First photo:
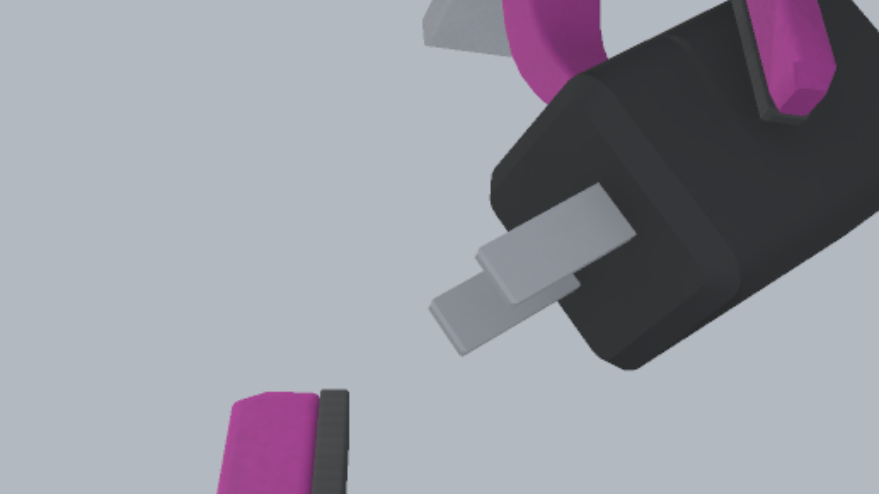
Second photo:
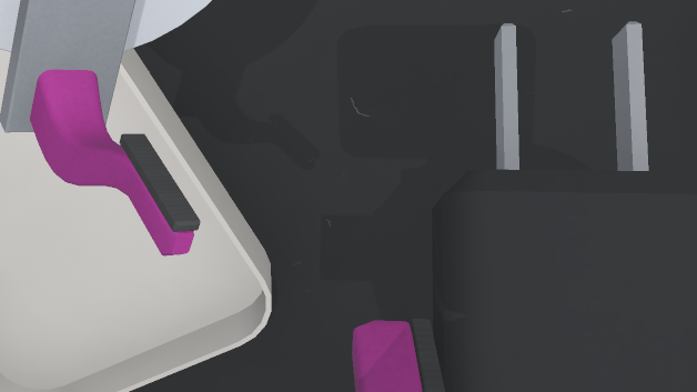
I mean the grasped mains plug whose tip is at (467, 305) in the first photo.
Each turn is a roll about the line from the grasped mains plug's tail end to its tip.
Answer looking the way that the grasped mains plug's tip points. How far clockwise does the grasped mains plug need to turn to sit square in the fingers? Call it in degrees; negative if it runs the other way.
5
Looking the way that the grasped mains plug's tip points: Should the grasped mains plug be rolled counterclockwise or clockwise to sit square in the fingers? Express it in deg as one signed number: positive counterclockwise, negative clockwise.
-5
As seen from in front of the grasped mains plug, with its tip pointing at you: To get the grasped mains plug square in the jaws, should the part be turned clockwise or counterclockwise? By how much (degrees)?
Counterclockwise, 5°
